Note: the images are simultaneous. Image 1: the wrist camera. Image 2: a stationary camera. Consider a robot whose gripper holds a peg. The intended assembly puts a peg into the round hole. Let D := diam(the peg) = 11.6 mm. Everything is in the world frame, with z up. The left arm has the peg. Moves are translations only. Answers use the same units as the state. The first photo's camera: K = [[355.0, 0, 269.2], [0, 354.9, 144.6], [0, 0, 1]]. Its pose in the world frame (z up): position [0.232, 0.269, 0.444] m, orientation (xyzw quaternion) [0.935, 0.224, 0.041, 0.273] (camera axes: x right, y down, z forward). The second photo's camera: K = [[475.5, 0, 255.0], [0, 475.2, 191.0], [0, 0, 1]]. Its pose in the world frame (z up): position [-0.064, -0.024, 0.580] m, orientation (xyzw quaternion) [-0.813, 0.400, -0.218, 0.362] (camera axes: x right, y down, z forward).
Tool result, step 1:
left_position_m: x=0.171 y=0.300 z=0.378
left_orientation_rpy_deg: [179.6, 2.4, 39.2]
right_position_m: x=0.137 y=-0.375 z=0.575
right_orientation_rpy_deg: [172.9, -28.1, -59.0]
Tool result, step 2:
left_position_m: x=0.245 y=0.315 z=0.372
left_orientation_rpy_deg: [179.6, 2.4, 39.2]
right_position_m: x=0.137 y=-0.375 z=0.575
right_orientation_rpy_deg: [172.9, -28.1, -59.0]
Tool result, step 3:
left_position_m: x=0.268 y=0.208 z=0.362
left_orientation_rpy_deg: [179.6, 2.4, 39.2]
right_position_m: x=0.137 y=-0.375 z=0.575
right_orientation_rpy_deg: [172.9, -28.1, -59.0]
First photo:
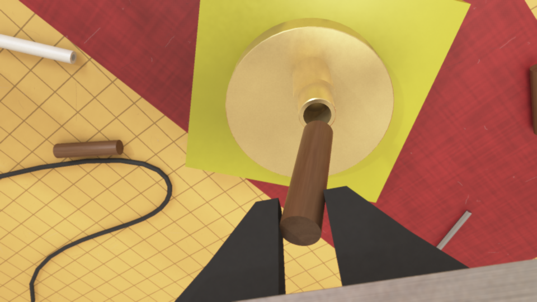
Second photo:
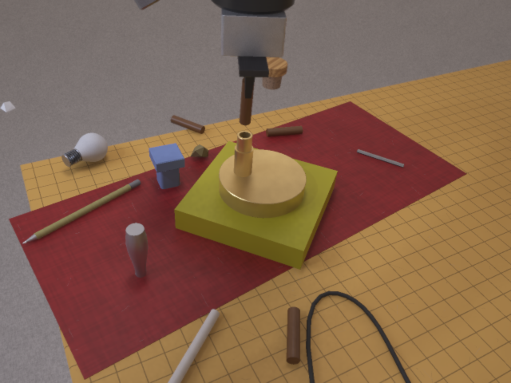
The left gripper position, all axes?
x=0.268 y=0.208 z=0.362
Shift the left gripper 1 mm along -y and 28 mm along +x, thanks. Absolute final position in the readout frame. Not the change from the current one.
x=0.296 y=0.207 z=0.362
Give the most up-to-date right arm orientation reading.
[172.9, -28.1, -59.0]
